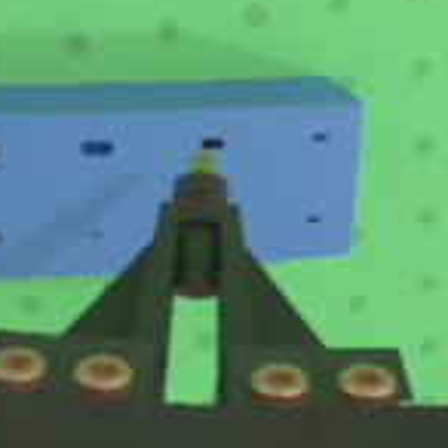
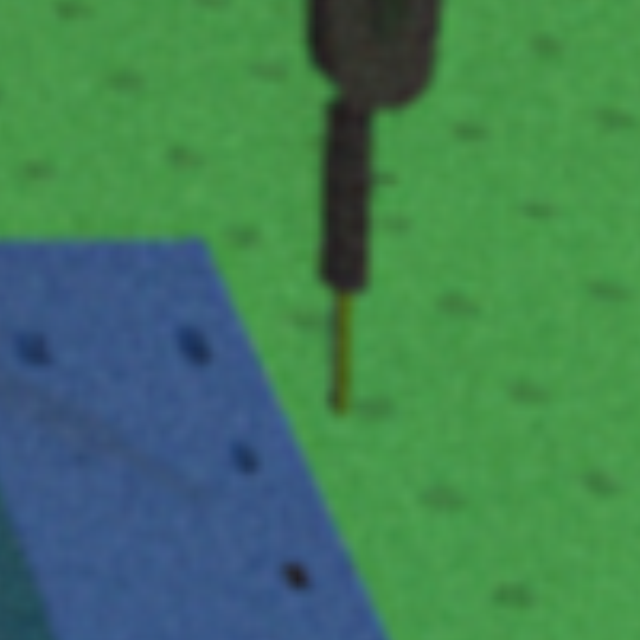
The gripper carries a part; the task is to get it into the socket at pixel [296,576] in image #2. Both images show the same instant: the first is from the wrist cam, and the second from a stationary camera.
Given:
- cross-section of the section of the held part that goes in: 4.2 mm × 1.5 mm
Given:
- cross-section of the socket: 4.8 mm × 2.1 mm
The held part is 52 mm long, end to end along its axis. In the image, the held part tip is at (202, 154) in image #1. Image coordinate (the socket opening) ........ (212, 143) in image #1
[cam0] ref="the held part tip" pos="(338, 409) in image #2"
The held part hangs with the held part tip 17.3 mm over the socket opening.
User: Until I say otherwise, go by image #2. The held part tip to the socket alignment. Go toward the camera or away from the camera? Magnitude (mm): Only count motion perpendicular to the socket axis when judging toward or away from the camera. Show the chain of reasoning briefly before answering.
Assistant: Image #2: tip at (338, 409), socket at (296, 576)
Image #1: tip at (202, 154), socket at (212, 143)
Let g be the gap along the axis, d the offset away from image #2's camera, and s the offset to the right in image #2
s ≈ 1.6 mm
In image #2 it looks 18.7 mm out along the axis: 0.84 g + 0.55 d = 18.7
In image #1 it looks 0.4 mm out along the axis: 0.42 g - 0.77 d - 0.48 s = 0.4
Solving: g = 17.1 mm, d = 7.8 mm
Answer: 7.8 mm toward

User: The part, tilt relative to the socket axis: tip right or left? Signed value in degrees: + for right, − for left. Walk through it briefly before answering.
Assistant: Tip at (338, 409)
30 mm back along its center line: (348, 143)
If it were straight, that would be at (377, 172)
The difference has a component of 33.0 px left
At about 9.59 px/mm, that's 33.0 / 9.59 = 3.4 mm
Its back end leans asin(3.4 / 30) = 7° that way, so its tip points right
Answer: 7

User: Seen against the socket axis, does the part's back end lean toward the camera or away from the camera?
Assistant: Away

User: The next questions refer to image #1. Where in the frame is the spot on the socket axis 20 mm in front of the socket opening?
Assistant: (240, 178)

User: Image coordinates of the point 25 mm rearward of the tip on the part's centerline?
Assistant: (199, 210)

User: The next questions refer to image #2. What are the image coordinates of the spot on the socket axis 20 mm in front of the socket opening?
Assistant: (320, 423)

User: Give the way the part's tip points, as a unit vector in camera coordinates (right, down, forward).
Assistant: [0.02, 0.97, 0.24]

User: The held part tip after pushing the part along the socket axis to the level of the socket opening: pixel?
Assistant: (317, 541)

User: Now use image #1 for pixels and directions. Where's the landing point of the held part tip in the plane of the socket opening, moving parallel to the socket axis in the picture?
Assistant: (181, 126)

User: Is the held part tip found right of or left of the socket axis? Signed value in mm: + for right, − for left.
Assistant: -6.6

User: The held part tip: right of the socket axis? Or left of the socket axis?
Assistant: Left

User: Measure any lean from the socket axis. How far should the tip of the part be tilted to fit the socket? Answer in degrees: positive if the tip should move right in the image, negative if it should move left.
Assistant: -15°
